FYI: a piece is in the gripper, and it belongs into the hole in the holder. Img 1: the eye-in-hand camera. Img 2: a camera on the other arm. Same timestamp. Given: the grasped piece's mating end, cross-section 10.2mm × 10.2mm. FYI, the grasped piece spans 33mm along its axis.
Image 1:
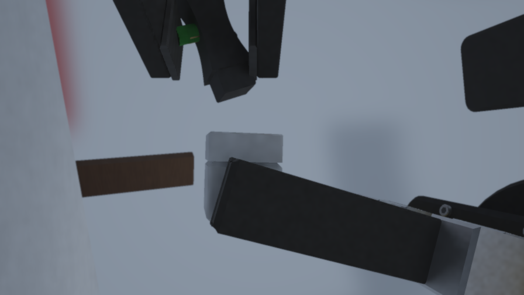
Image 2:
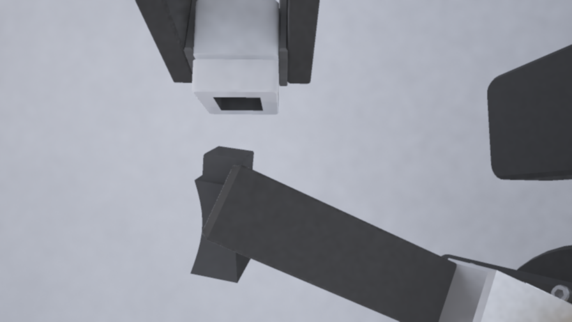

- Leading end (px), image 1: (236, 93)
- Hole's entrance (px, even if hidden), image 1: (242, 134)
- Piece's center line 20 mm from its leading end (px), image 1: (211, 32)
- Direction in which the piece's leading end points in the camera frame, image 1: [0.37, 0.93, -0.02]
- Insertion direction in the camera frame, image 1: [-0.03, 1.00, -0.01]
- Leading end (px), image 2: (229, 152)
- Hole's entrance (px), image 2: (239, 104)
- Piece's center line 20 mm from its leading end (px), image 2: (225, 223)
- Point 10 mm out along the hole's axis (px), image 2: (238, 142)
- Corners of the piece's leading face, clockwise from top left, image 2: (204, 153), (218, 145), (253, 150), (242, 159)
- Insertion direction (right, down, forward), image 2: [0.01, -0.99, 0.14]
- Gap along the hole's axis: 12 mm
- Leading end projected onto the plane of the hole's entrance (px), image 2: (231, 106)
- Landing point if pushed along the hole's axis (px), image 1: (235, 134)

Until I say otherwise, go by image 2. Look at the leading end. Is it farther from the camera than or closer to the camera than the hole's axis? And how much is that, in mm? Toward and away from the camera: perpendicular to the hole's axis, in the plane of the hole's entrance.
2 mm farther

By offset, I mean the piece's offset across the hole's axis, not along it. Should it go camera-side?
Yes.

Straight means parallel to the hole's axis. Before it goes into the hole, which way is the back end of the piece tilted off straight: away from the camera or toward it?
The back end is tilted 23° away from the camera.

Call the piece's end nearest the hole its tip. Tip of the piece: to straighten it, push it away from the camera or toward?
Away

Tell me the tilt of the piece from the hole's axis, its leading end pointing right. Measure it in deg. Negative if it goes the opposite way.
2

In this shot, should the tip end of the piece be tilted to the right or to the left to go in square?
It should be tilted to the left.

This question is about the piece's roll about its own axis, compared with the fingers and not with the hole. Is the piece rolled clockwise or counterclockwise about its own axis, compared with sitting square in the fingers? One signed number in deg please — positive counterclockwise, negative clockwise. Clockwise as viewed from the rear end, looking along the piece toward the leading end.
20

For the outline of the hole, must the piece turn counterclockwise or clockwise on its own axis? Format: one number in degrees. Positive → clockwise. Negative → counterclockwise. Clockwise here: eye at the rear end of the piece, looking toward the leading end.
9

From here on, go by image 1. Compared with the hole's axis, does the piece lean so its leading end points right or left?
Right

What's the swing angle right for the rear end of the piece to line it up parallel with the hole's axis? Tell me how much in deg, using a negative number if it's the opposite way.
23

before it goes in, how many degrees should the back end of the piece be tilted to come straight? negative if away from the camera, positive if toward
+3°

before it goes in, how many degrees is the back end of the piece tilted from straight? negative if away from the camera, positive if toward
-3°
